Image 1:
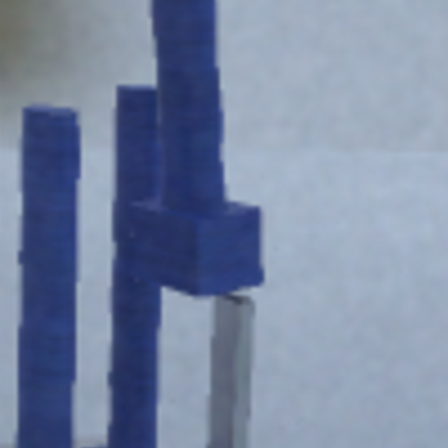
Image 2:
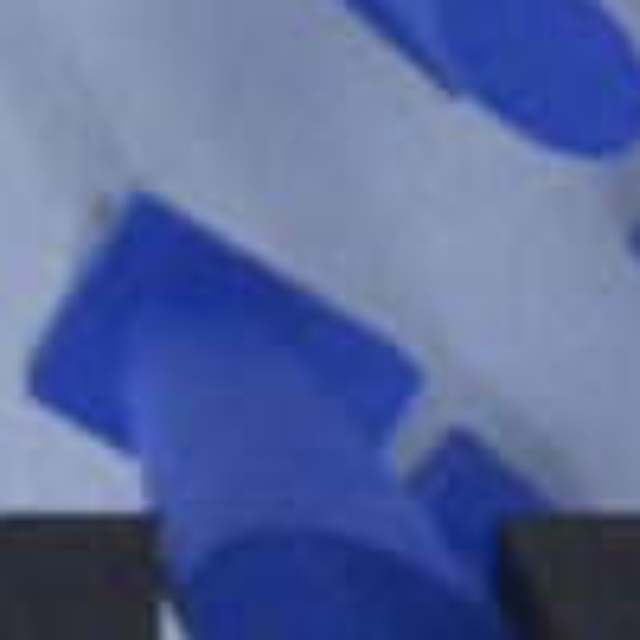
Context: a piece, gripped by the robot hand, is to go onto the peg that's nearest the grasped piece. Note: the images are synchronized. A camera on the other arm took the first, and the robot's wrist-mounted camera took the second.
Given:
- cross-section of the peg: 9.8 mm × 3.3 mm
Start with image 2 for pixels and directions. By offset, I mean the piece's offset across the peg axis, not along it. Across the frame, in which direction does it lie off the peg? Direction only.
right
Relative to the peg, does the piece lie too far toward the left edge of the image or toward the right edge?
It lies too far toward the right edge.
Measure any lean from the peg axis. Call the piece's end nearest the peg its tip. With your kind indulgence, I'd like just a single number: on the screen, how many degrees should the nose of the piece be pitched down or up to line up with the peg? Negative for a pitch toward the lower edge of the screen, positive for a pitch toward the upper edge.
+5°
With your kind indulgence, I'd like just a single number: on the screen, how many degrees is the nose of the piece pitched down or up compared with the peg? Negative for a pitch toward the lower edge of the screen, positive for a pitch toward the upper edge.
-5°
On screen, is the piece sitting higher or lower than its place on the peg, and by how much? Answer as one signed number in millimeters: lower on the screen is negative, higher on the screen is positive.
+3 mm
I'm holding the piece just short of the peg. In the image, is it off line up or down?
up
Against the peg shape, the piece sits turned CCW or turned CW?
CCW
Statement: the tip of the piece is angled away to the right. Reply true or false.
false
